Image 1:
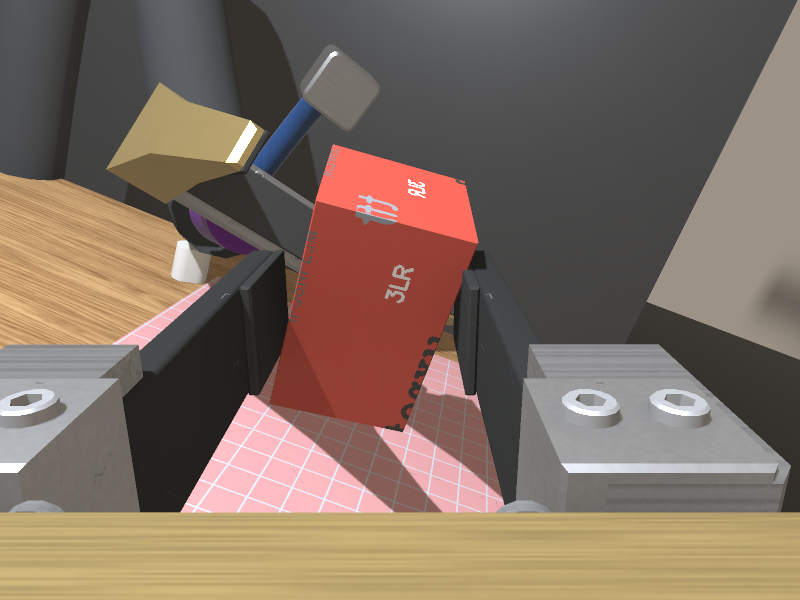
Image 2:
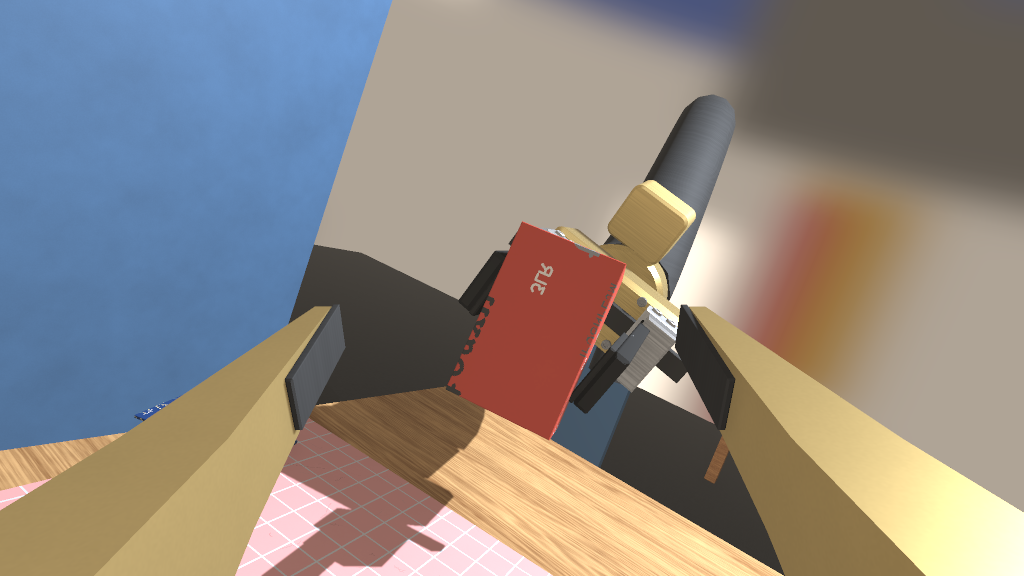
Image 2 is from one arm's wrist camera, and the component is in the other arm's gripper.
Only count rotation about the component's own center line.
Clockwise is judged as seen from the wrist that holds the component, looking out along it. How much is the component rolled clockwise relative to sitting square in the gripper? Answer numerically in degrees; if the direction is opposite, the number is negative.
16
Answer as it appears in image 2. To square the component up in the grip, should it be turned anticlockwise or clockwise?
clockwise
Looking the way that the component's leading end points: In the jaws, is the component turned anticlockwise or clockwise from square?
clockwise
